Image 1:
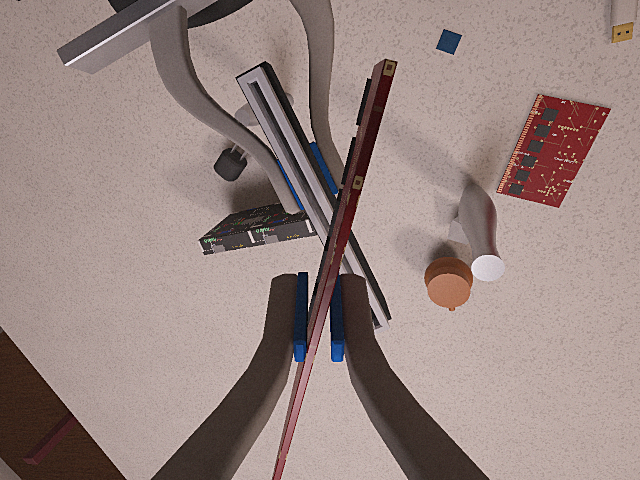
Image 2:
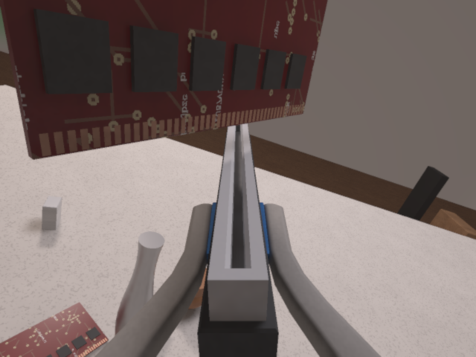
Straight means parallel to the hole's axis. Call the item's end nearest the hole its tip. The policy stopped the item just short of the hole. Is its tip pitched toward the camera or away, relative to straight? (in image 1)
Its tip is pitched toward the camera.
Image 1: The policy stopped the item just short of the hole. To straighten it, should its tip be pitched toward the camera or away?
Its tip should be pitched away from the camera.
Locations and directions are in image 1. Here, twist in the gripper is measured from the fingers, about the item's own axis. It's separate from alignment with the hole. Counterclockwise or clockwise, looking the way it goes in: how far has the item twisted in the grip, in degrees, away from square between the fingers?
clockwise, 13 degrees
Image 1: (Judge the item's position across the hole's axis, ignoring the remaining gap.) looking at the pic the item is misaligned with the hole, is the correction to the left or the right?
to the left
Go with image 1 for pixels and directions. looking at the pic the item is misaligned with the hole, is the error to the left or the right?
to the right
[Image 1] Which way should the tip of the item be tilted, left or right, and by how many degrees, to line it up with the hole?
Left, 7 degrees
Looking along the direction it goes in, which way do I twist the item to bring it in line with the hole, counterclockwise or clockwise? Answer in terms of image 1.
Twist it 39° counterclockwise.
